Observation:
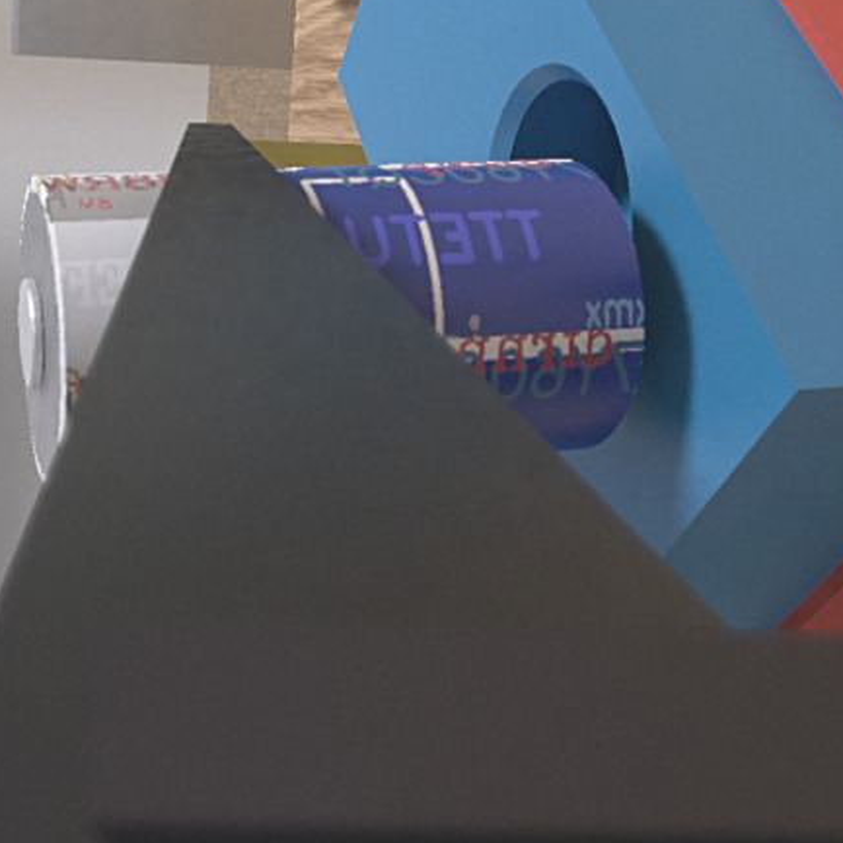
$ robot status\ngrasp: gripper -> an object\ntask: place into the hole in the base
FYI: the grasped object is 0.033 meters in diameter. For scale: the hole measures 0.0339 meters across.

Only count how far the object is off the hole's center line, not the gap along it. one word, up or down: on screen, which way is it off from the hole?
down
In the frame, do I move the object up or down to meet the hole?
up
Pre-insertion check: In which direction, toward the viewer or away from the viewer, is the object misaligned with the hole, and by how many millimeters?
Toward the viewer, 14 mm
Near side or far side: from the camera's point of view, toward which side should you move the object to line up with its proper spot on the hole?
Far side
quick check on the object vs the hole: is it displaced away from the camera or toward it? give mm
toward the camera, 14 mm
